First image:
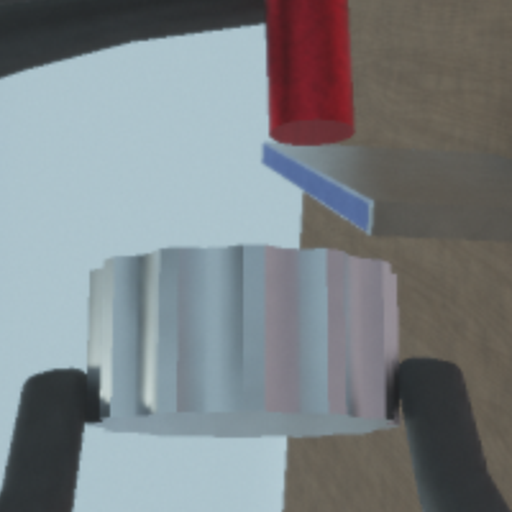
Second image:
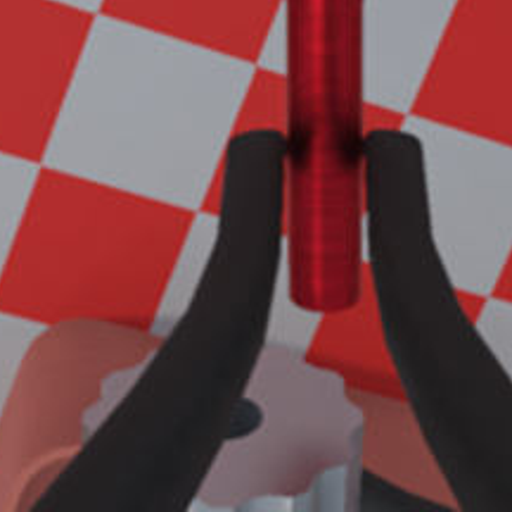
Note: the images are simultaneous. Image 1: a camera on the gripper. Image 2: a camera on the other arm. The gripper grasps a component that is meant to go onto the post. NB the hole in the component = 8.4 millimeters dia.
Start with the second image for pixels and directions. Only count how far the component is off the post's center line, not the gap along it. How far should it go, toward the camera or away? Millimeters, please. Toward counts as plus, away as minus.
-6.3 mm
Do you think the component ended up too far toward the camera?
Yes
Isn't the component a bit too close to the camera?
Yes
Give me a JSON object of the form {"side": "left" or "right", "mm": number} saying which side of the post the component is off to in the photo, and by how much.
{"side": "left", "mm": 11.0}
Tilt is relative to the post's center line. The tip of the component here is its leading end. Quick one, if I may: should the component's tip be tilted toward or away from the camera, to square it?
Toward
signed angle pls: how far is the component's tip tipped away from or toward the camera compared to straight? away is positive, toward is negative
+2°
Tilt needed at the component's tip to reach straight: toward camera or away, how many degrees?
Toward, 2°
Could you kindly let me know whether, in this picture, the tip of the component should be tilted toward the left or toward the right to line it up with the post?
The tip should be tilted toward the left.
